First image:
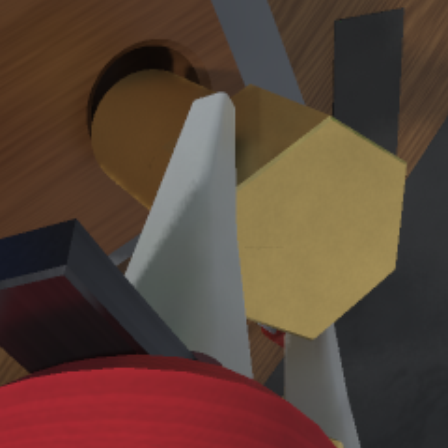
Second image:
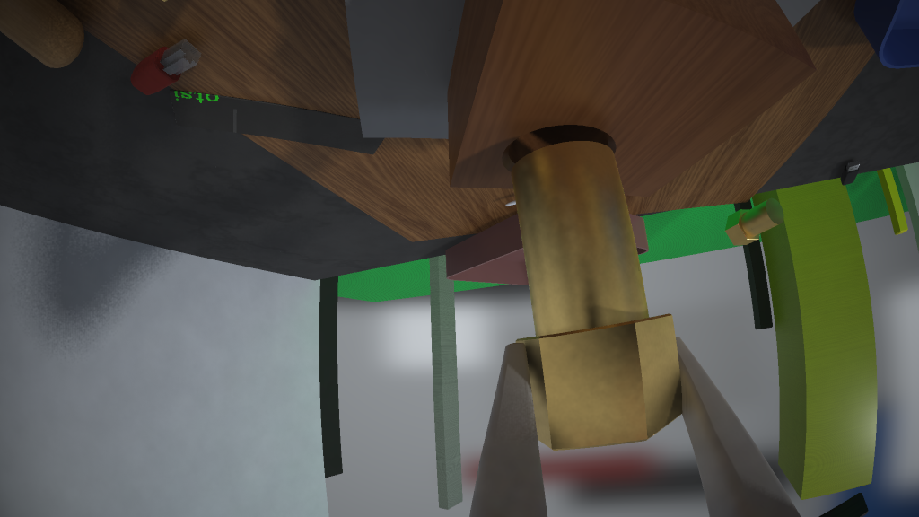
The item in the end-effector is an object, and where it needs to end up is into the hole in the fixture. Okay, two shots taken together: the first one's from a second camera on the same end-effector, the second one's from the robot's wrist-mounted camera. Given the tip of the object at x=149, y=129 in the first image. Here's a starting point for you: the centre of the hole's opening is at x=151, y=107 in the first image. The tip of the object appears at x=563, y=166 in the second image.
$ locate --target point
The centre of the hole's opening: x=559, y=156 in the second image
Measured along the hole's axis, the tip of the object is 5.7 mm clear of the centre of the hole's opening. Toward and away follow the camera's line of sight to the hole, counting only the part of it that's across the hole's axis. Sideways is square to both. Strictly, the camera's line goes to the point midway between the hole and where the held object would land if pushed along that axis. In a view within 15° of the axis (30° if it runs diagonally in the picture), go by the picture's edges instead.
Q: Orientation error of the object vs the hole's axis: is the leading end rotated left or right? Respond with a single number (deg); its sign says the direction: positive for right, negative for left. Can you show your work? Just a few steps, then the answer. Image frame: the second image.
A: Leading end at x=563, y=166
50 mm back along its center line: x=596, y=359
If it were straight, that would be at x=583, y=362
The difference has a component of 13.8 px right
At about 4.16 px/mm, that's 13.8 / 4.16 = 3.3 mm
Its rear end leans asin(3.3 / 50) = 4° that way, so its leading end points left
Answer: -4

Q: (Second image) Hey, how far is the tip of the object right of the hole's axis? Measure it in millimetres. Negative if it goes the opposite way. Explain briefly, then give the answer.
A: Leading end at x=563, y=166, hole at x=559, y=156
Gap along the axis ≈ 5.7 mm
Pushed straight in, it lands at x=560, y=148
Its miss has a component of 2.0 px right
Scale that way ≈ 3.6 px/mm
Offset = 2.0 / 3.6 = 0.6 mm
Answer: 0.6

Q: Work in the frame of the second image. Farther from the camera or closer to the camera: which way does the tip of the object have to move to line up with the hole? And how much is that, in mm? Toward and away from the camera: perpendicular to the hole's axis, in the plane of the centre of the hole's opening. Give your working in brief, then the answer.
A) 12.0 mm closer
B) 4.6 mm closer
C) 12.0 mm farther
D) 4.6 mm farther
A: The second image: leading end at x=563, y=166, hole at x=559, y=156
The first image: leading end at x=149, y=129, hole at x=151, y=107
Let g be the gap along the axis, d the offset away from the second image's camera, and s the offset to the right in the second image
s ≈ 0.5 mm
In the second image it looks 2.9 mm out along the axis: 0.89 g + 0.46 d = 2.9
In the first image it looks 4.6 mm across the axis (down is positive): -1.0 d - 0.01 s = 4.6
Solving: g = 5.6 mm, d = -4.6 mm
Answer: D

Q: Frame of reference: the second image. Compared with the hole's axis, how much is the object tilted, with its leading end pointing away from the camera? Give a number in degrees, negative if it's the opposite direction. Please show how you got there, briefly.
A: If it were straight, the object would be seen about 64° from end-on
It's seen about 67° from end-on
Its rear end leans 67 - 64 = 3° farther from the camera, so its leading end points closer to the camera
Answer: -3

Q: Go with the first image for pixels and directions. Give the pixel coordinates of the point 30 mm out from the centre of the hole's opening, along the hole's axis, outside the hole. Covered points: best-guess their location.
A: x=215, y=151

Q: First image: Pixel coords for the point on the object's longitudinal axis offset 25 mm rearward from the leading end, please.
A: x=200, y=161

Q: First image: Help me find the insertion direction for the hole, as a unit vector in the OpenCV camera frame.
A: [-0.54, -0.25, 0.80]

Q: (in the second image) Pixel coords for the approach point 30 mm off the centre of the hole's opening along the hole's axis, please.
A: x=572, y=260

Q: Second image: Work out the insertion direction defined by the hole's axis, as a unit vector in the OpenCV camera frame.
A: [-0.04, -0.97, 0.26]

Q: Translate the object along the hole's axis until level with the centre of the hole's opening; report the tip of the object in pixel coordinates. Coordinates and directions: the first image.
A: x=138, y=122

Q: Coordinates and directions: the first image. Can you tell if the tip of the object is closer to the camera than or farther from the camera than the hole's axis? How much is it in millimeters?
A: 0.5 mm closer

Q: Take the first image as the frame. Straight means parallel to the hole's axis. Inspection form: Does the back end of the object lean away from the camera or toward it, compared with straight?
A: The back end leans 4° toward the camera.

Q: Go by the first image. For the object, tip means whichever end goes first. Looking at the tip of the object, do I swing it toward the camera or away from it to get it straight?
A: Toward
